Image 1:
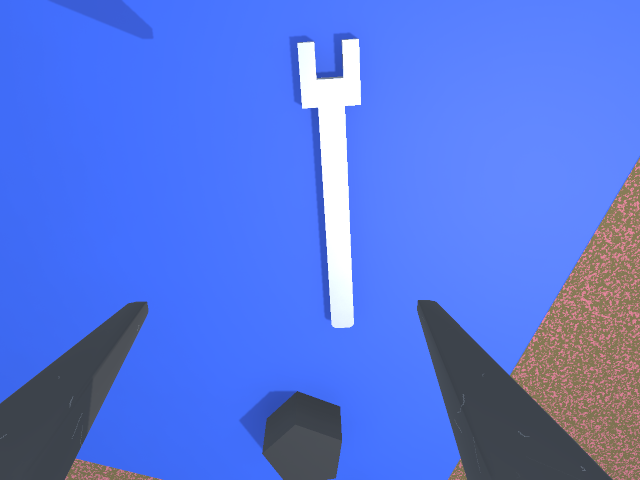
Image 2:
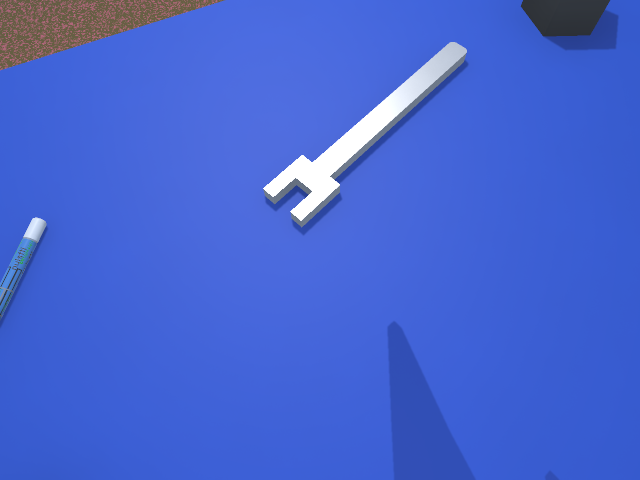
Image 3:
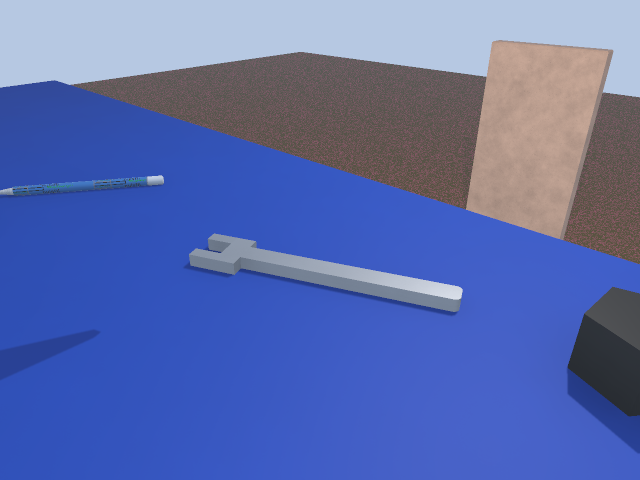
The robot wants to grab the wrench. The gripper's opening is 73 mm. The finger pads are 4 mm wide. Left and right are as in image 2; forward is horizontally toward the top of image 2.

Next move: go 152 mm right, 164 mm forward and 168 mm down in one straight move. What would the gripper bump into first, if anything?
The pentagonal block
